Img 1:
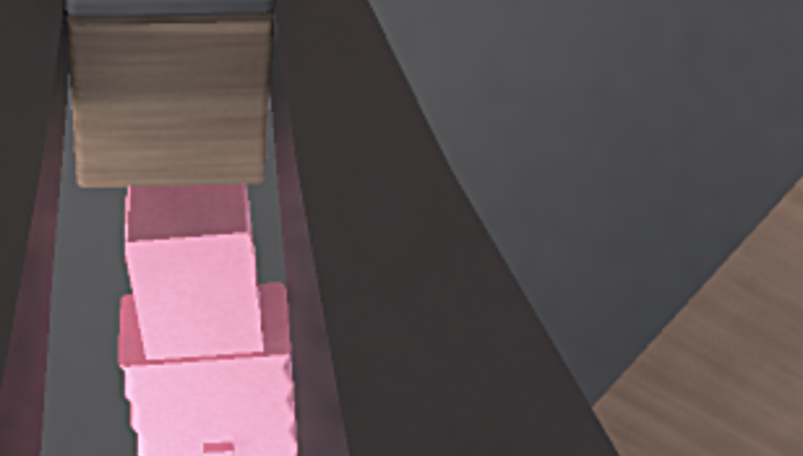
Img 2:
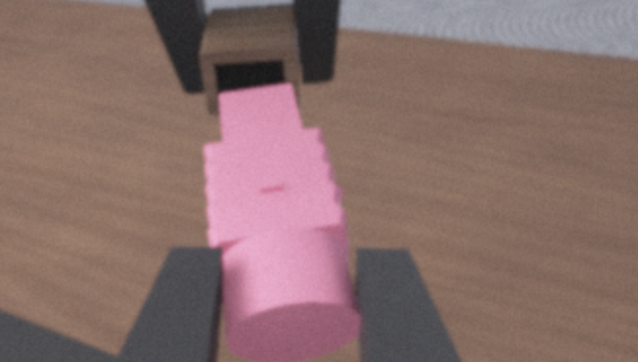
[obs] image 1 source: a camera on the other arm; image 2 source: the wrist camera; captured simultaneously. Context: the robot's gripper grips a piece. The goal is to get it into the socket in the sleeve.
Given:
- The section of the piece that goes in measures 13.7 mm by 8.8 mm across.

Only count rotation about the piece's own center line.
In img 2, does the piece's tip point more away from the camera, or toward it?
away
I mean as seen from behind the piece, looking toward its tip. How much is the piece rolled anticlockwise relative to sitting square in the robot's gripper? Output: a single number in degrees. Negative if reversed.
6
